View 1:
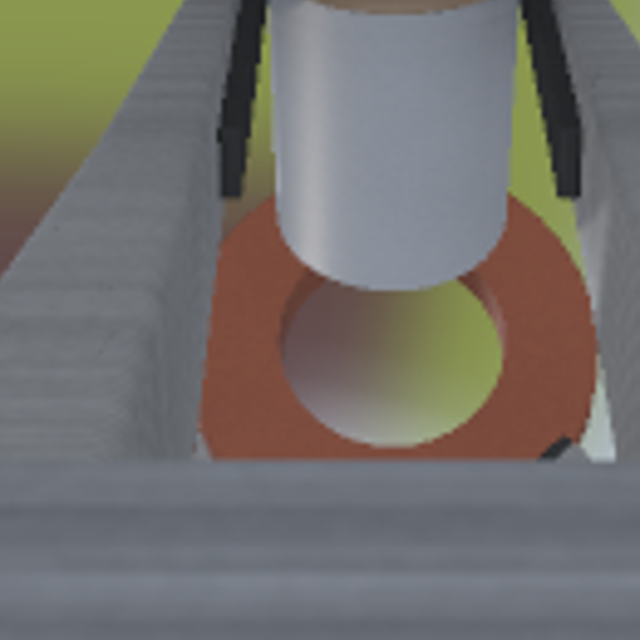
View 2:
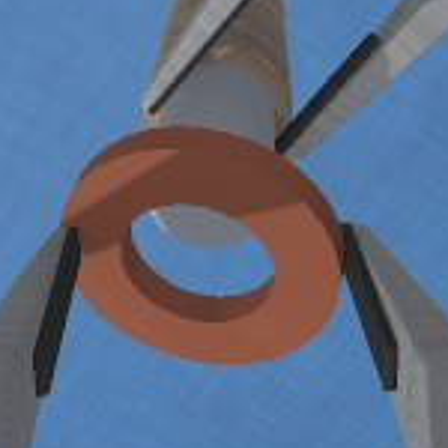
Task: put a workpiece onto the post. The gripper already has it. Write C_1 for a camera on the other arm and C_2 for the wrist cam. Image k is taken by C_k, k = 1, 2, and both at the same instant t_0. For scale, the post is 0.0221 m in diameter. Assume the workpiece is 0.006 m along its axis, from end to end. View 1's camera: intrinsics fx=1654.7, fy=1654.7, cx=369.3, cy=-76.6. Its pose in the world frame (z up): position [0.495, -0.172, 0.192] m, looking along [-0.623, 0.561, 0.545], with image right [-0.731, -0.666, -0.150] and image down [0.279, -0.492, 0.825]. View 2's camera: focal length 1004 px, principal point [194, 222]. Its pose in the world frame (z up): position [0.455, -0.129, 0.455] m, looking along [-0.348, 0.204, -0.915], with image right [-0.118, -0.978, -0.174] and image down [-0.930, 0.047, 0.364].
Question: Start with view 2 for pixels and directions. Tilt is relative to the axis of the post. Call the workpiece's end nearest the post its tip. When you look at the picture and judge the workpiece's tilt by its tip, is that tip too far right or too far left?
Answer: The tip is too far right.
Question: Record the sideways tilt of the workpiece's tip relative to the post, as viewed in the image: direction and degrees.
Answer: Right, 9°
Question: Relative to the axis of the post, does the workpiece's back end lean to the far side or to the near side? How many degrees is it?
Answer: Far side, 15 deg
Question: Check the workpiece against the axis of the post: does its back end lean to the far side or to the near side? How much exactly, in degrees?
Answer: Far side, 15 deg
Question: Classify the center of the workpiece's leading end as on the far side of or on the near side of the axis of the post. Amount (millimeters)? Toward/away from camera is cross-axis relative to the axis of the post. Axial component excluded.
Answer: Far side, 0.1 mm
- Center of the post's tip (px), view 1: [391, 206]
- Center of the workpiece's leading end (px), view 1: [392, 336]
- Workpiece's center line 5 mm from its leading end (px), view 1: [392, 357]
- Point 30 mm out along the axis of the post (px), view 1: [389, 417]
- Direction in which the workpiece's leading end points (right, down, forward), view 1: [-0.01, -0.64, -0.77]
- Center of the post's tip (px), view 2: [209, 189]
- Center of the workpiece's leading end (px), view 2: [205, 240]
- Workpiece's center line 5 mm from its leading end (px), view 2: [197, 263]
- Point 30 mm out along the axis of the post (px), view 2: [200, 281]
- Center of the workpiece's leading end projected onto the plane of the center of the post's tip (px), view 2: [210, 190]
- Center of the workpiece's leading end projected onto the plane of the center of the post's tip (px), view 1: [393, 206]
